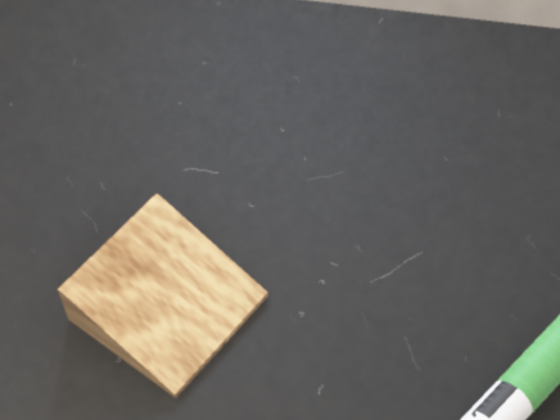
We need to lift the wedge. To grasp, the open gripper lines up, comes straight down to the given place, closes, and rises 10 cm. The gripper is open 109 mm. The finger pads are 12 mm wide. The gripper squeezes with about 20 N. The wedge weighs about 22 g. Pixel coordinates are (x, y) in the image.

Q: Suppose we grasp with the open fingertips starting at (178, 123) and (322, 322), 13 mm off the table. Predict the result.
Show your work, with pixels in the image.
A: Way in: clear.
Between the pads: nothing. They close 12 mm to the side of it.
Answer: The fingers miss it, and close on air.
